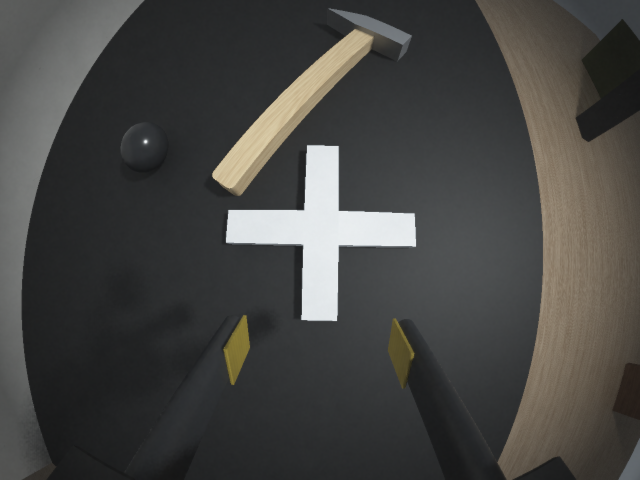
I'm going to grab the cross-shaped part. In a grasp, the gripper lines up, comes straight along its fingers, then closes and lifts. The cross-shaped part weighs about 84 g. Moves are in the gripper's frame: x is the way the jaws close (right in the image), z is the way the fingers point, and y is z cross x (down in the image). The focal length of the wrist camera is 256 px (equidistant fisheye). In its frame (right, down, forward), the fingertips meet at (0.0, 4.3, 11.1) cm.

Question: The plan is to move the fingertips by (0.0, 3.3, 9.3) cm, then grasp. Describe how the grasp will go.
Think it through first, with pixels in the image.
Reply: Open fingertips: (280, 307) and (359, 308)
Their height above the table: 0.8 cm
Way in: clear.
The fingers overlap it by 0.6 cm from their tips.
Width at the pads: 2.8 cm
Once gripped, the pads press on it head-on.
Weight: about 84 g
Center of mass: (321, 228)
The pads can hold that.
Answer: It's held firmly, and lifts cleanly.
